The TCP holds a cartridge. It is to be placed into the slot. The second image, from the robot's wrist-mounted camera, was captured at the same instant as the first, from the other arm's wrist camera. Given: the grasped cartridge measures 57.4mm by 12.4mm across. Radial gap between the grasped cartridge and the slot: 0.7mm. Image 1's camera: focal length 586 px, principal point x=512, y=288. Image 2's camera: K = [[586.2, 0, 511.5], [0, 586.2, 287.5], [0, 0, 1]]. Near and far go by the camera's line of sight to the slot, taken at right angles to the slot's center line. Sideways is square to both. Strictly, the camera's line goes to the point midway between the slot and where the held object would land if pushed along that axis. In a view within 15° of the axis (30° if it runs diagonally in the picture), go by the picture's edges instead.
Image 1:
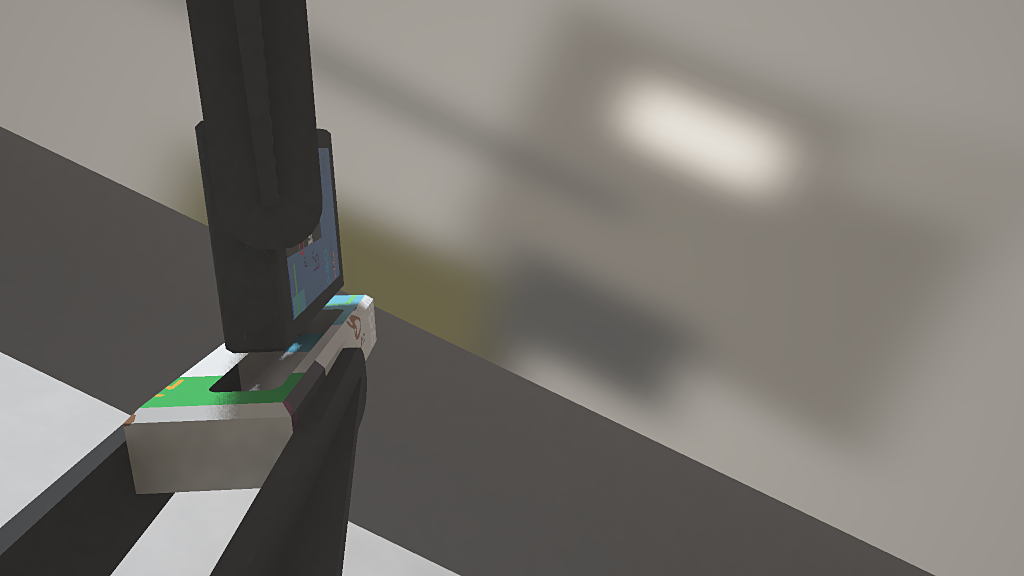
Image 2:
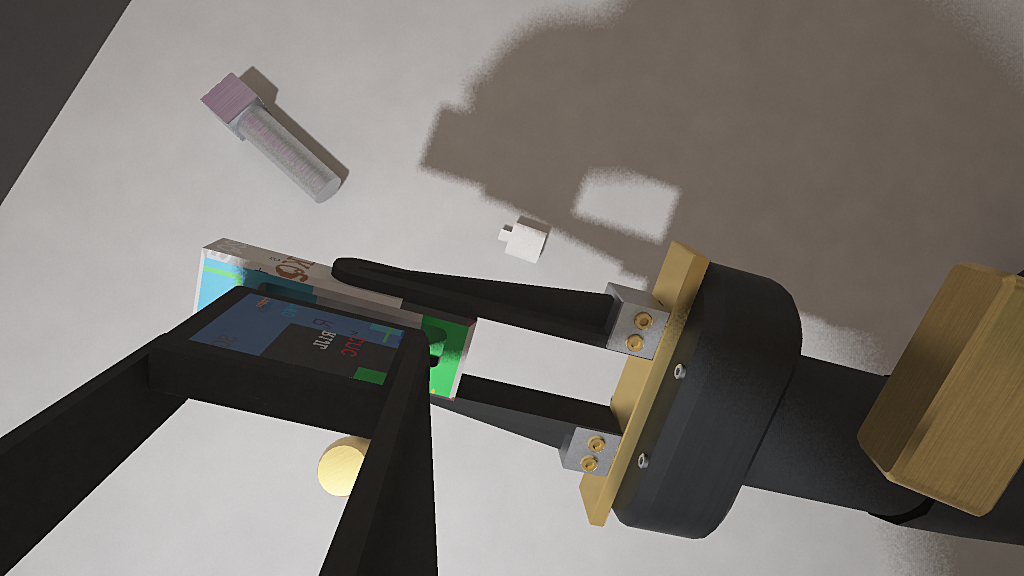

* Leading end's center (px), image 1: x=296, y=314
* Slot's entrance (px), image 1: x=289, y=342
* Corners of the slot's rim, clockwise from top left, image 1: x=204, y=392, x=296, y=310, x=345, y=308, x=277, y=389
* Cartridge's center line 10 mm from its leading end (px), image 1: x=292, y=275
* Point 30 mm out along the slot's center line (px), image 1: x=275, y=216
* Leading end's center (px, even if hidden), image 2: x=329, y=325
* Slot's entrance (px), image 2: x=350, y=325
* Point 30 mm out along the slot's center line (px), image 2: x=323, y=366
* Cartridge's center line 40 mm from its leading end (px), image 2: x=282, y=386
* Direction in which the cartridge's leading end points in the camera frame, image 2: [-0.02, -0.29, 0.96]
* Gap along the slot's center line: 5.3 mm
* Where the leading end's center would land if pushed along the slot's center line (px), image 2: x=334, y=319
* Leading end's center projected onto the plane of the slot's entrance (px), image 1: x=298, y=335
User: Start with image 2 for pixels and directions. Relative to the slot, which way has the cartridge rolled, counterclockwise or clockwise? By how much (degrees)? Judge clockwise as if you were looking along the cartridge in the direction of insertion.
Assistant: Counterclockwise, 1°
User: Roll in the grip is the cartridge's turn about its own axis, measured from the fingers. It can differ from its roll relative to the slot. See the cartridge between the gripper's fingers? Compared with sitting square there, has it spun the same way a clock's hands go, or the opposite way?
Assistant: It has spun the same way as a clock's hands, by 14°.
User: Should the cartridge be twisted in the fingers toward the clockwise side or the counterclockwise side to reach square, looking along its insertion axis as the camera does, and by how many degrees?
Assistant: the counterclockwise side, 14 degrees
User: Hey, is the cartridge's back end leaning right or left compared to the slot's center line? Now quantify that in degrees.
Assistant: 0°
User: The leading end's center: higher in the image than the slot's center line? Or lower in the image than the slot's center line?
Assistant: Higher
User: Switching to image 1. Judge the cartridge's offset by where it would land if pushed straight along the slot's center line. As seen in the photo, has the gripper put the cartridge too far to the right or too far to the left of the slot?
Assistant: It has put it too far to the right.
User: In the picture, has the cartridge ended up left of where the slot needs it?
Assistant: No
